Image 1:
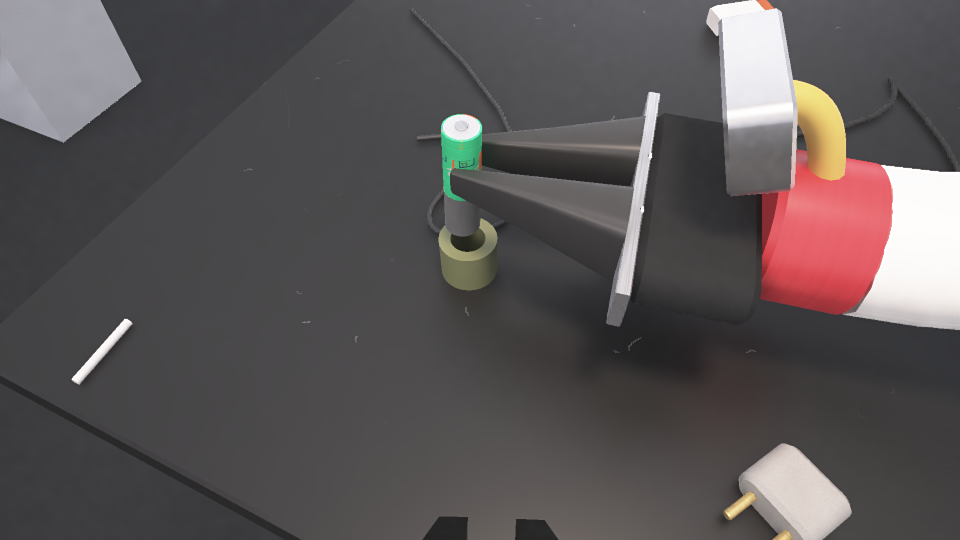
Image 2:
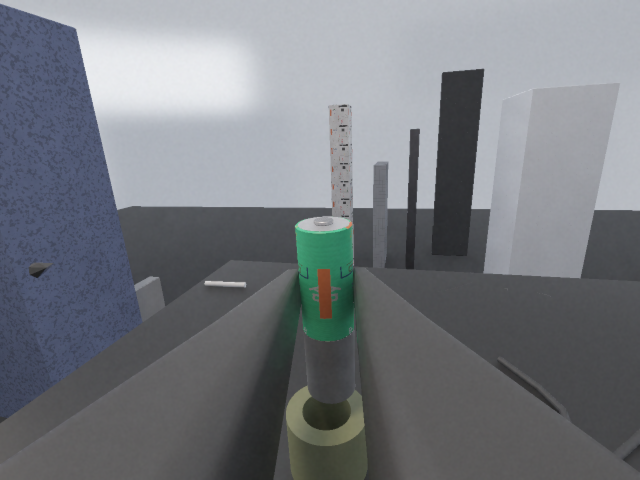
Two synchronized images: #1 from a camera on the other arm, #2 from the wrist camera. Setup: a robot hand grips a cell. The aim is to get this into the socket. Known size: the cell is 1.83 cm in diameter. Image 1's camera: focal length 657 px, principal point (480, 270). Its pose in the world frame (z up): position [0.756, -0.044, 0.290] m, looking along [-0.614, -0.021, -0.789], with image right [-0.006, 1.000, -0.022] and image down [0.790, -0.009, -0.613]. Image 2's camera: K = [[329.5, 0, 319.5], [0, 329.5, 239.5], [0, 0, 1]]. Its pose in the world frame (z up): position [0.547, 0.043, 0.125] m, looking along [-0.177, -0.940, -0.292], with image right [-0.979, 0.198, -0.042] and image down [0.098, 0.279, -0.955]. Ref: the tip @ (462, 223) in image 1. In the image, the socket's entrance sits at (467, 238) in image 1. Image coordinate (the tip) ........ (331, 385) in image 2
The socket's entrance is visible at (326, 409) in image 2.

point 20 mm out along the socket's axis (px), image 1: (466, 212)

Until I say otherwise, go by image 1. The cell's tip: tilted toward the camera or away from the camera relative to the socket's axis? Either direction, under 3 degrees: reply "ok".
ok

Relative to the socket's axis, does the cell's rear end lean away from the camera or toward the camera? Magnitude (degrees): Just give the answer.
toward, 1 degree

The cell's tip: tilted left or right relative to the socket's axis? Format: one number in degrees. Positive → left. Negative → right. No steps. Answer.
2

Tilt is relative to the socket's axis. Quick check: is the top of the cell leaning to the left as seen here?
No.
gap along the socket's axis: 9 mm
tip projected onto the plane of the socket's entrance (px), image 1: (463, 234)
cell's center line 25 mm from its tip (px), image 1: (462, 190)

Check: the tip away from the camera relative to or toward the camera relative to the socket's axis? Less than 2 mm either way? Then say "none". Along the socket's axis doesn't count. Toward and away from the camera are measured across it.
away

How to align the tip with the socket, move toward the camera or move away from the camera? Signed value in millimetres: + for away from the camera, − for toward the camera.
-3
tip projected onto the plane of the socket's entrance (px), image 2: (332, 403)
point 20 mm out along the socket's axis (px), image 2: (324, 365)

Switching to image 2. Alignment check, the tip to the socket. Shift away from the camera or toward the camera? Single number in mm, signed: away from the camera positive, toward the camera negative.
-3

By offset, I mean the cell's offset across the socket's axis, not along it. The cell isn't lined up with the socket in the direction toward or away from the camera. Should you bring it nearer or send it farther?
Nearer
